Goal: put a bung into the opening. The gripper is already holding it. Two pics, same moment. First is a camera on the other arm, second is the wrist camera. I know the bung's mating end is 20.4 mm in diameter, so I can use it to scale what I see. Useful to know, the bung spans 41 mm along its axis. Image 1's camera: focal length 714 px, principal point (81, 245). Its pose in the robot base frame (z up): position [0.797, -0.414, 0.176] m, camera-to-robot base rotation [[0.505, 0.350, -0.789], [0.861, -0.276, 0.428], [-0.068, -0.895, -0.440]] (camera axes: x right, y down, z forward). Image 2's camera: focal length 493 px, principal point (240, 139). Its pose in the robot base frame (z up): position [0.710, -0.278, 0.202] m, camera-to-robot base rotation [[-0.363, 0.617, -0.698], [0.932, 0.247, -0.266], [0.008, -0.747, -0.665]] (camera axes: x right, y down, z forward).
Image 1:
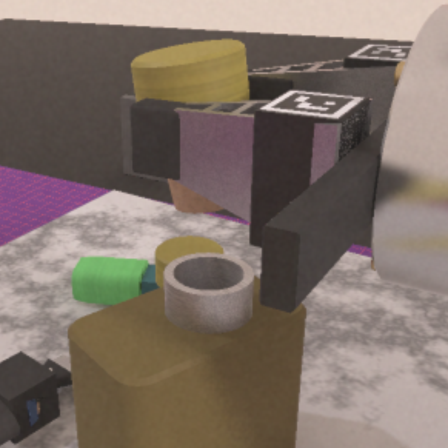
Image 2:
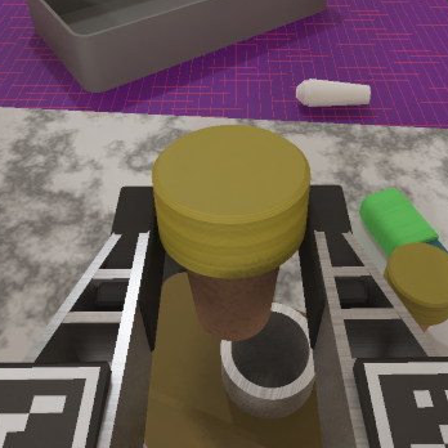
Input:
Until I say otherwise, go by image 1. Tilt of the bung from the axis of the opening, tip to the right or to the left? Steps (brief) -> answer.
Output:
Tip at (205, 202)
30 mm back along its center line: (191, 92)
If it were straight, that would be at (206, 93)
The difference has a component of 14.5 px to the left
At about 3.98 px/mm, that's 14.5 / 3.98 = 3.6 mm
Its upper end leans asin(3.6 / 30) = 7° that way, so its tip points to the right
=> right

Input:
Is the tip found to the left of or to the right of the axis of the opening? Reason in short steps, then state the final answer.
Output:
Tip at (205, 202), opening at (208, 272)
Gap along the axis ≈ 27.6 mm
Pushed straight in, it lands at (204, 290)
Its miss has a component of 3.8 px to the left
Scale that way ≈ 3.44 px/mm
Offset = 3.8 / 3.44 = 1.1 mm
=> left

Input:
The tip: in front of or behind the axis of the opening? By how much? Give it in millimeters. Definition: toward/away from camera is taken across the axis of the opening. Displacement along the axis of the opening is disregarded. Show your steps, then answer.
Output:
Image 1: tip at (205, 202), opening at (208, 272)
Image 2: tip at (233, 308), opening at (270, 347)
Let g be the gap along the axis, d the offset away from image 1's camera, and s the offset to the right in image 1
s ≈ -1.1 mm
In image 1 it looks 19.2 mm out along the axis: 0.88 g + 0.48 d = 19.2
In image 2 it looks -9.1 mm across the axis (right is positive): 0.79 d + 0.61 s = -9.1
Solving: g = 27.6 mm, d = -10.7 mm
=> in front, 10.7 mm

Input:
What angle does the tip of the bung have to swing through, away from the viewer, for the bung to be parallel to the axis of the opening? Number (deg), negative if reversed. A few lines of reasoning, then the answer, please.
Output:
Tip at (205, 202)
30 mm back along its center line: (191, 92)
If it were straight, that would be at (206, 93)
The difference has a component of 1.7 px away from the viewer
At about 1.01 px/mm, that's 1.7 / 1.01 = 1.7 mm
Its upper end leans asin(1.7 / 30) = 3° that way, so its tip points toward the viewer
=> 3
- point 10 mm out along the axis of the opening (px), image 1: (208, 243)
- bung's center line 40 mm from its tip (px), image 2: (231, 166)
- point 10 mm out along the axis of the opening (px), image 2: (271, 328)
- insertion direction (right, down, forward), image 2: [-0.01, 0.75, 0.66]
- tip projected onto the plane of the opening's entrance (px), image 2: (233, 362)

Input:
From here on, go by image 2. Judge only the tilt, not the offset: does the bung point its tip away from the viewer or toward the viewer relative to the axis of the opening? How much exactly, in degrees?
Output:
toward, 8°

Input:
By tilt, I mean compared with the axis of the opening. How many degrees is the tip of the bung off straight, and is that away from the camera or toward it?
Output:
8°, toward the camera

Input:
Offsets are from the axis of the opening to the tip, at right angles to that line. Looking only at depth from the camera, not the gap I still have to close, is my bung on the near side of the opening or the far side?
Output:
It's on the near side.
